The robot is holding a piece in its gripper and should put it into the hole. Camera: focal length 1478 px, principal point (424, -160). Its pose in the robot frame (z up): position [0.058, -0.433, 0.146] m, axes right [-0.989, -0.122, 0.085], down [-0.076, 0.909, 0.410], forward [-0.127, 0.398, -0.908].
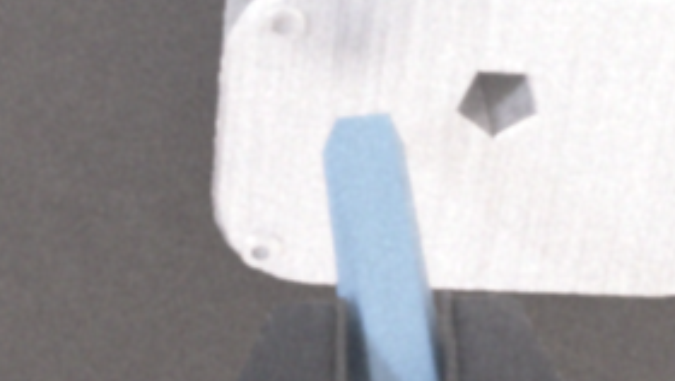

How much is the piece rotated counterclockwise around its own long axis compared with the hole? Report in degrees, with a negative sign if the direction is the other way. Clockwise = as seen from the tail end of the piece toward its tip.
8

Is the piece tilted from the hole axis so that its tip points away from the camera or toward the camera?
Toward

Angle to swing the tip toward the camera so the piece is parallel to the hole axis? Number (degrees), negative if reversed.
-14

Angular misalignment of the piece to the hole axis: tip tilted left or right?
Left

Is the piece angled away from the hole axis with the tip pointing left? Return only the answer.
Yes

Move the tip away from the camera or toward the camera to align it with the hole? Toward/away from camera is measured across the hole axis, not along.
Away

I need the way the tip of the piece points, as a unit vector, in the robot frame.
[0.10, -0.22, -0.97]

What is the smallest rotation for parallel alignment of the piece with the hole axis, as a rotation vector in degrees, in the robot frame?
[13, 5, 0]

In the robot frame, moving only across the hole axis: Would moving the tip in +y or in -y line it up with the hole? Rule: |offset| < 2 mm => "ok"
ok

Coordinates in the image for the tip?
(362, 138)

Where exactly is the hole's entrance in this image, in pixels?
(498, 103)

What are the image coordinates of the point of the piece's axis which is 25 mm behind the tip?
(398, 368)

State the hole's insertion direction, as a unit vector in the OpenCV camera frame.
[-0.09, -0.41, 0.91]

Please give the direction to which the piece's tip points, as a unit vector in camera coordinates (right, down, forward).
[-0.15, -0.61, 0.78]

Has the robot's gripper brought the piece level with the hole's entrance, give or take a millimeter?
No

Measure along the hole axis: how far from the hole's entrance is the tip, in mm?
8.4 mm

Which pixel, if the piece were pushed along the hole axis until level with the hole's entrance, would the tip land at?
(358, 89)
